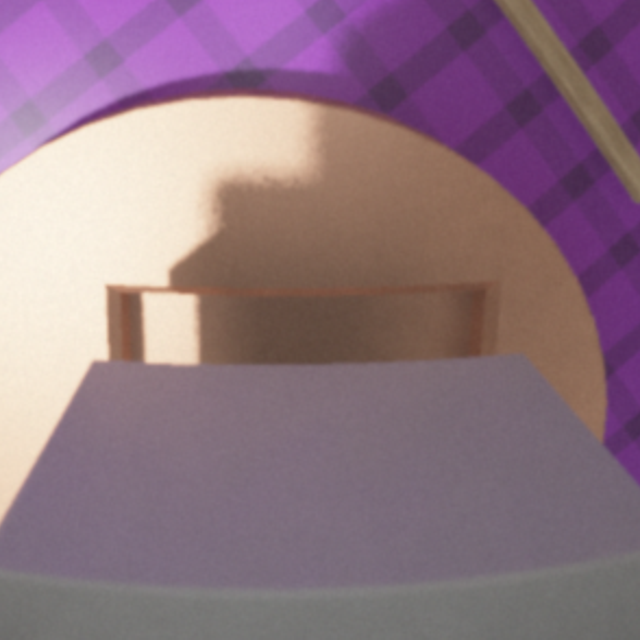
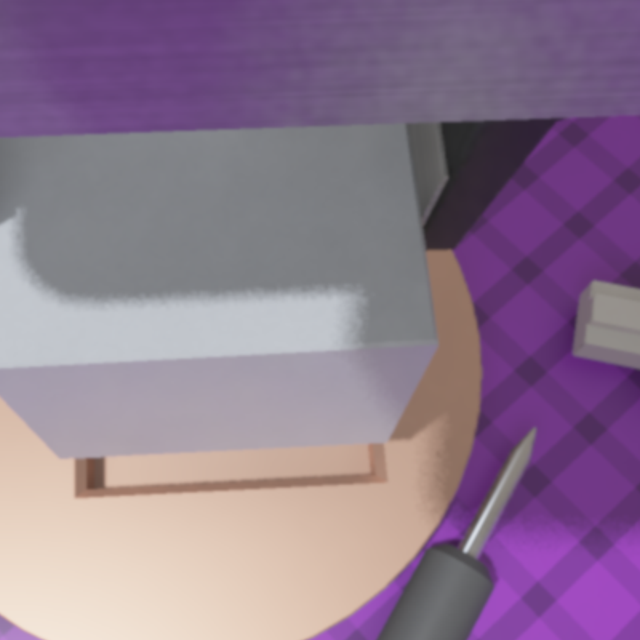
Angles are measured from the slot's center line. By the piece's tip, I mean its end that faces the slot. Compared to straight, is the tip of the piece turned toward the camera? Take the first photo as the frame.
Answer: No

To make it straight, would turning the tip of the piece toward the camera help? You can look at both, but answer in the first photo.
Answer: Yes

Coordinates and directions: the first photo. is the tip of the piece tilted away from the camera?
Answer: yes
